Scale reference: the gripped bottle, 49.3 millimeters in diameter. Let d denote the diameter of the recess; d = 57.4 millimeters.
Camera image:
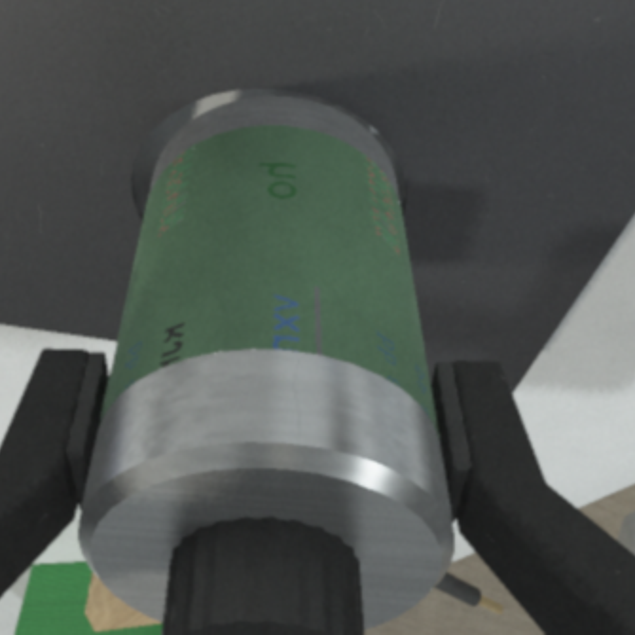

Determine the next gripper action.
Swing the gripped bottle's back end 4.7° away from the viewer, pivoting on its leading end. Shift the gripped bottle 4 mm away from the viewer. Then guide it straight in.

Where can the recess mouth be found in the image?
[267, 199]

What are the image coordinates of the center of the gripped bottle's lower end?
[274, 193]

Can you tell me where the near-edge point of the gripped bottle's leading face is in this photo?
[281, 99]

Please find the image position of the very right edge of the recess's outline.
[404, 210]

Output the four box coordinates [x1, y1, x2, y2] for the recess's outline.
[131, 89, 405, 287]

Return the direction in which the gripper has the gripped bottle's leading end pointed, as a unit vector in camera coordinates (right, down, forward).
[0.03, -0.62, 0.79]

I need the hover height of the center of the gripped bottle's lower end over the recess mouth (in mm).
2

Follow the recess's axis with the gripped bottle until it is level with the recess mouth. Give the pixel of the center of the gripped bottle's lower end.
[274, 186]

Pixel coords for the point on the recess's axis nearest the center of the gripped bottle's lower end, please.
[266, 207]
